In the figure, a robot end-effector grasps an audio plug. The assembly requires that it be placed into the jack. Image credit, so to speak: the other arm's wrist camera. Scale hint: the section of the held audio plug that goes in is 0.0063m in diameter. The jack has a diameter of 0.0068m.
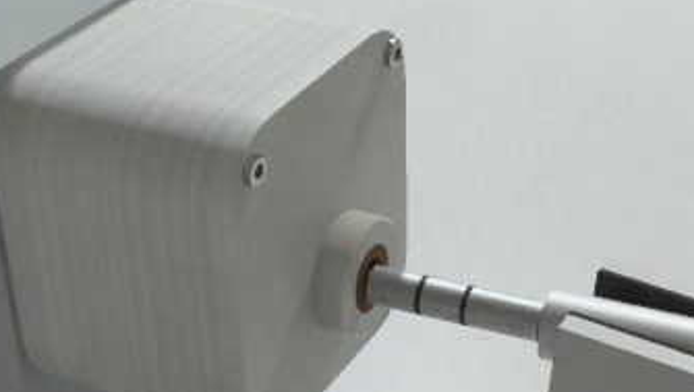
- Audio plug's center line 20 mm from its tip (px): (487, 309)
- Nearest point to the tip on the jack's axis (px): (373, 278)
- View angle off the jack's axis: 67 degrees
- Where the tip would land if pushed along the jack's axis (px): (367, 282)
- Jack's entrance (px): (371, 278)
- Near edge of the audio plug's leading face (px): (364, 281)
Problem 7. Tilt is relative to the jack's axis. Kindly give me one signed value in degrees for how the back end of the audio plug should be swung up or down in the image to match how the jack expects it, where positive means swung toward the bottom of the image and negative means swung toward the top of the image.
+2°
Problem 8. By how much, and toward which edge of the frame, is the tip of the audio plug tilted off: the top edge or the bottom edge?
2° toward the bottom edge
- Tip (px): (369, 283)
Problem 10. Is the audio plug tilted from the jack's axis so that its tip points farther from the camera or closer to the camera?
Closer
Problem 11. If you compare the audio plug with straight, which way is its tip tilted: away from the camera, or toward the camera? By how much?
Toward the camera, 3 degrees
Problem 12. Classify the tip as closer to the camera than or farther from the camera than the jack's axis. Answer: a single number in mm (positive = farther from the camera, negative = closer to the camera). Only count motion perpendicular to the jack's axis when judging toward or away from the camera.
-1.2
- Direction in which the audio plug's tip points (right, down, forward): [-0.92, -0.20, 0.33]
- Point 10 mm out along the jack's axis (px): (428, 293)
